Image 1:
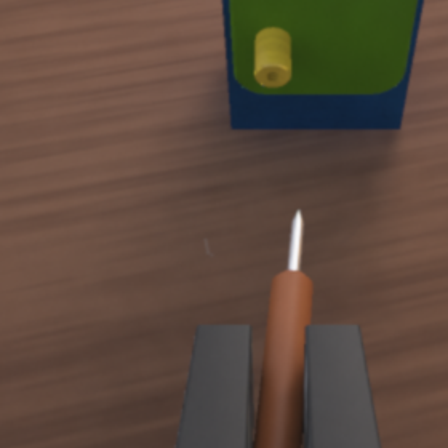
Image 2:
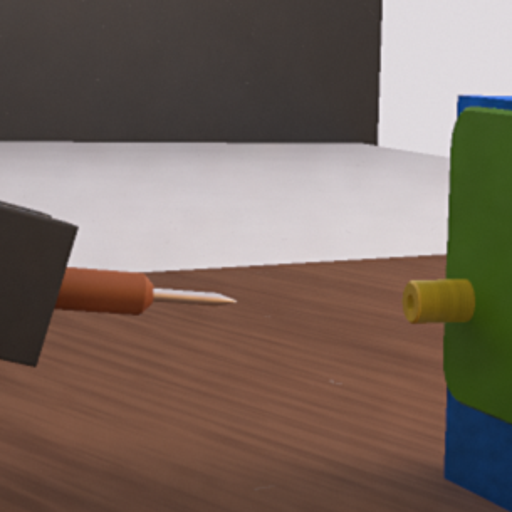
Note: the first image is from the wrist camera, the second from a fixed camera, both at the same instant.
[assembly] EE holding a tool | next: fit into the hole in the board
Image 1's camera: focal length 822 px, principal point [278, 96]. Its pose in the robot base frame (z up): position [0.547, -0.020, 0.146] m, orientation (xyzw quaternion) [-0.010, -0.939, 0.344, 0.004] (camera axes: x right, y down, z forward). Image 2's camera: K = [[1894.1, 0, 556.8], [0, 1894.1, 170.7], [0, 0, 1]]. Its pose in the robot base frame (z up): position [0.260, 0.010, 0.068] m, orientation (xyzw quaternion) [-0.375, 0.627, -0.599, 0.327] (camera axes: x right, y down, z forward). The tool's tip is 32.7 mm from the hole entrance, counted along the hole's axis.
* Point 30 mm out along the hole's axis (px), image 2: [240, 308]
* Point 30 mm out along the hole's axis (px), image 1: [272, 202]
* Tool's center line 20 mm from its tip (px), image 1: [289, 311]

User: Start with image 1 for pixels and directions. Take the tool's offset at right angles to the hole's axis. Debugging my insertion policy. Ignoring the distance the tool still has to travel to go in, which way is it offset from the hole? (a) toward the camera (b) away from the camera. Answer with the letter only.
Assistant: a

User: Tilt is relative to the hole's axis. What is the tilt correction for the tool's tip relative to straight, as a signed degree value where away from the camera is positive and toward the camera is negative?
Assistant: -5.6°

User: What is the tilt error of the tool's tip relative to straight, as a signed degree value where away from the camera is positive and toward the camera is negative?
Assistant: +5.6°
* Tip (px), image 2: [235, 301]
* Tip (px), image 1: [298, 209]
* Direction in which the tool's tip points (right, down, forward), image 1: [0.09, -0.69, 0.71]

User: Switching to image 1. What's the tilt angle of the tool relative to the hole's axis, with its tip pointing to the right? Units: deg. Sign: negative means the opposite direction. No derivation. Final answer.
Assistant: 5.1

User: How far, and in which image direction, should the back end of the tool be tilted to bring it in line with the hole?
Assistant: 5.1° to the right
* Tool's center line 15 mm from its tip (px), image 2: [141, 294]
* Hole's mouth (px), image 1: [272, 76]
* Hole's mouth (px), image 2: [410, 302]
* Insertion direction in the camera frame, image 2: [0.87, 0.00, 0.49]
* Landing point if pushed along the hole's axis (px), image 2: [422, 294]
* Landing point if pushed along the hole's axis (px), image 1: [296, 70]

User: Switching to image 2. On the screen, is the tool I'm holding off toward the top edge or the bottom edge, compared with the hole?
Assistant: top

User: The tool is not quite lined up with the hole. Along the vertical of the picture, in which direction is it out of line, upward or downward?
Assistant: Upward
